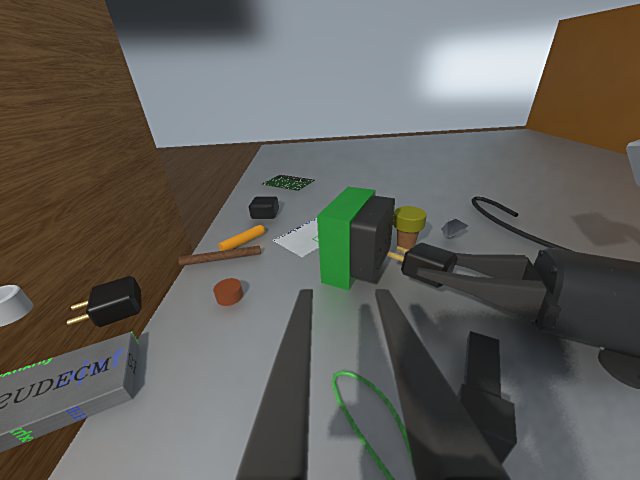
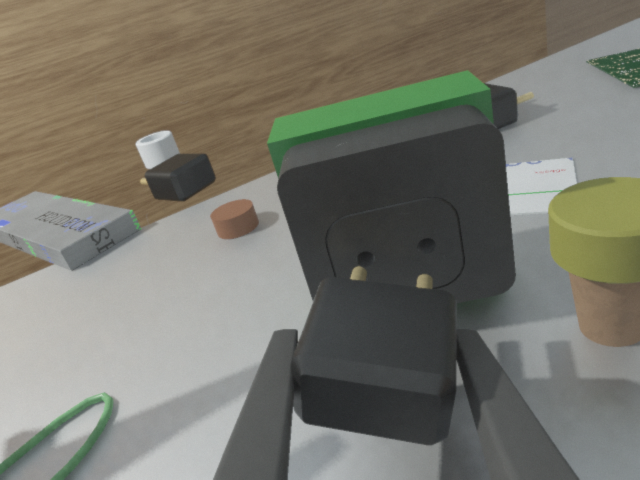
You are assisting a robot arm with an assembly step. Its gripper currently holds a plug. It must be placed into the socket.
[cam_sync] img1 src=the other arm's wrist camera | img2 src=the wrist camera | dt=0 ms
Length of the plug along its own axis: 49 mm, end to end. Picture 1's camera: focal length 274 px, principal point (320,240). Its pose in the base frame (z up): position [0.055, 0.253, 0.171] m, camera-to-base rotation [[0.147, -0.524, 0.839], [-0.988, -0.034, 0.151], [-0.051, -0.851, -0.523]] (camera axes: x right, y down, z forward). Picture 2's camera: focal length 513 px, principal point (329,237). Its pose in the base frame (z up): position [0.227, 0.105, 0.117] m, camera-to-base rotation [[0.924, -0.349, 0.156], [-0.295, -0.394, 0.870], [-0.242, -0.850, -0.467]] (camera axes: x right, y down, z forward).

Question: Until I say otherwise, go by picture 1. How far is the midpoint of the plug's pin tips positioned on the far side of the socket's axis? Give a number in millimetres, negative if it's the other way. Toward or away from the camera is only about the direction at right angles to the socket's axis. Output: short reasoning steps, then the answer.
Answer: Picture 1: tip at (392,250), socket at (383,245)
Picture 2: tip at (392,275), socket at (395,252)
Let g be the gap along the axis, d the offset away from picture 1's camera, and s the offset downward in picture 1
s ≈ 2.7 mm
In picture 1 it looks 9.0 mm out along the axis: 0.98 g + 0.18 d = 9.0
In picture 2 it looks -2.5 mm across the axis (right is positive): 0.83 d - 0.56 s = -2.5
Solving: g = 9.4 mm, d = -1.2 mm
Answer: -1.2

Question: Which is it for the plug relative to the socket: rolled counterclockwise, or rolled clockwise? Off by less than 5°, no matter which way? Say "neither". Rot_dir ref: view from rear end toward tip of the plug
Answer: Clockwise

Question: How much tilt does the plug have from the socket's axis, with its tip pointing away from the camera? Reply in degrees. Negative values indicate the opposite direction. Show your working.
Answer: If it were straight, the plug would be seen about 81° from end-on
It's seen about 72° from end-on
Its rear end leans 81 - 72 = 9° toward the camera, so its tip points away from the camera
Answer: +9
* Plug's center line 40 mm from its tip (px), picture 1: (438,267)
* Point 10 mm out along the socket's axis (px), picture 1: (394,248)
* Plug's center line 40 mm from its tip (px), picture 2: (373,378)
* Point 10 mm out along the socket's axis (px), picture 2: (399,270)
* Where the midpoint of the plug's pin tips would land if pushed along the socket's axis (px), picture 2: (388,258)
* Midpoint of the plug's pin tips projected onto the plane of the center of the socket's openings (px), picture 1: (382,248)
